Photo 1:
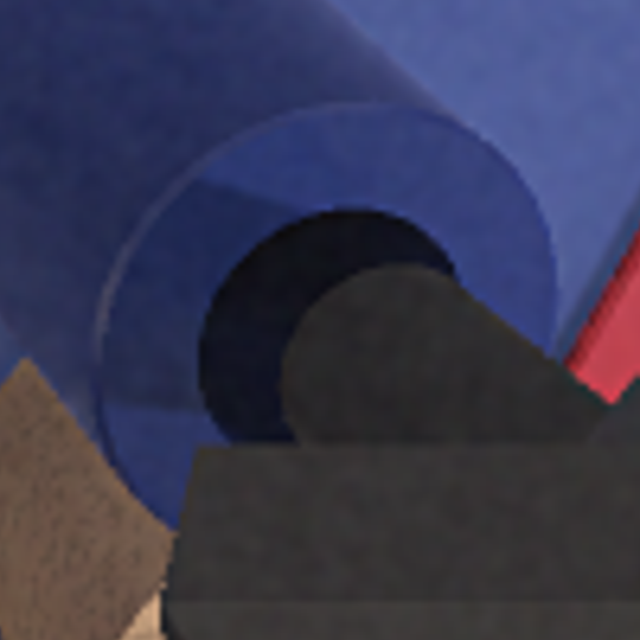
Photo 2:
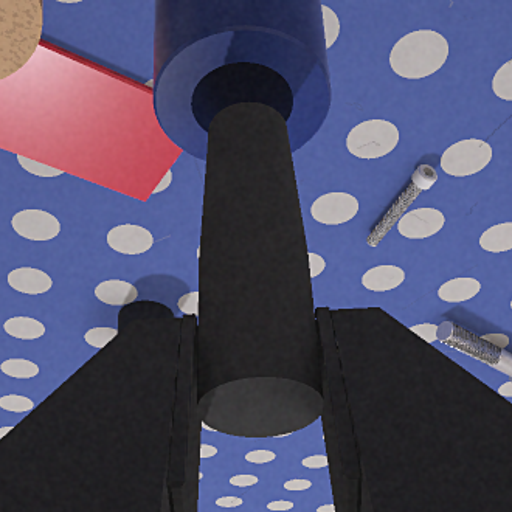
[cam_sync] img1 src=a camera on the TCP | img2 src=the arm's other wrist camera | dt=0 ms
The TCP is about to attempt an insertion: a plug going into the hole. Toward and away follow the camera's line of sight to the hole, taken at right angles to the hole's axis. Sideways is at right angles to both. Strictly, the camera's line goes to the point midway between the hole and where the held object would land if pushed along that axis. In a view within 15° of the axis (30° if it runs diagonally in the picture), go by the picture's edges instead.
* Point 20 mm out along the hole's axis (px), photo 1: (504, 528)
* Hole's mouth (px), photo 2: (242, 104)
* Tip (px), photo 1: (384, 369)
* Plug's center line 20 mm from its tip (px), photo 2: (253, 251)
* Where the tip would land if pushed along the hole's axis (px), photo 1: (348, 329)
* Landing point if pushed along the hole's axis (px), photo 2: (246, 108)
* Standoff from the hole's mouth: 4.6 mm
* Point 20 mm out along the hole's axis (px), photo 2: (247, 218)
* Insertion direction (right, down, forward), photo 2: [-0.04, -0.88, 0.47]
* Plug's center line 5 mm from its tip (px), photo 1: (426, 414)
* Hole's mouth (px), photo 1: (333, 343)
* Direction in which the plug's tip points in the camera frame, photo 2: [-0.03, -0.89, 0.46]
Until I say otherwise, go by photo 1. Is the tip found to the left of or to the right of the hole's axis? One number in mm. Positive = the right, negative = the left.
0.9
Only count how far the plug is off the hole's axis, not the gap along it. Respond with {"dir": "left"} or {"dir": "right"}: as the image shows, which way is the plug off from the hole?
{"dir": "right"}
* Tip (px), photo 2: (247, 133)
